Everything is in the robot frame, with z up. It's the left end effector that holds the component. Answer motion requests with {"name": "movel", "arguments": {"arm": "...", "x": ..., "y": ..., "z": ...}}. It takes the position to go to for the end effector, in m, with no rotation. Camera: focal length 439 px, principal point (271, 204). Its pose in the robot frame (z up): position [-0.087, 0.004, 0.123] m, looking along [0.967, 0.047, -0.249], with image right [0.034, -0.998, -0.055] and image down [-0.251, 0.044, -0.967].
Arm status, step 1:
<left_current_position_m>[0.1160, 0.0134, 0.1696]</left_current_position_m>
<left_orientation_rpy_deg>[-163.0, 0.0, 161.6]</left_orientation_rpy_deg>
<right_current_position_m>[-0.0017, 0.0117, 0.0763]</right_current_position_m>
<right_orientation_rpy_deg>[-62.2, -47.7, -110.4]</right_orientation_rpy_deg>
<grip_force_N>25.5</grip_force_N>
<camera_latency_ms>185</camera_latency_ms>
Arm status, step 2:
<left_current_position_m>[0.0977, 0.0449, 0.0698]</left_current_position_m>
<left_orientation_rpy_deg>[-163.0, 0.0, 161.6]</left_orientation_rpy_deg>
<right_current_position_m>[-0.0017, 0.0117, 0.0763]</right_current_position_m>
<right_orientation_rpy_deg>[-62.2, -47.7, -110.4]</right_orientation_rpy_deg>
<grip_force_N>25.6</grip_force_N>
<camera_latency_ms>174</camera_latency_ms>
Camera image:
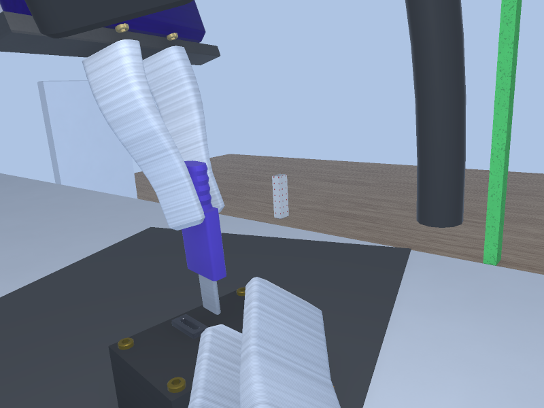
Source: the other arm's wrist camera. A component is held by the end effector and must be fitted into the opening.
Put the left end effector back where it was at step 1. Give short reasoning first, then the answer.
Now at [0.0977, 0.0449, 0.0698]
Move by [0.0183, -0.0315, 0.0998]
x: 0.0977 + 0.0183 = 0.1160
y: 0.0449 - 0.0315 = 0.0134
z: 0.0698 + 0.0998 = 0.1696
=> {"name": "movel", "arguments": {"arm": "left", "x": 0.1160, "y": 0.0134, "z": 0.1696}}
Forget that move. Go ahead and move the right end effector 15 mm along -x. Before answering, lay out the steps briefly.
Now at [-0.0017, 0.0117, 0.0763]
Move by [-0.0150, 0.0000, 0.0000]
x: -0.0017 - 0.0150 = -0.0167
y: 0.0117 + 0.0000 = 0.0117
z: 0.0763 + 0.0000 = 0.0763
=> {"name": "movel", "arguments": {"arm": "right", "x": -0.0167, "y": 0.0117, "z": 0.0763}}
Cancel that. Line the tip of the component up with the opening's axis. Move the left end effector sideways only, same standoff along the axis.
{"name": "movel", "arguments": {"arm": "left", "x": 0.0883, "y": 0.0538, "z": 0.0698}}
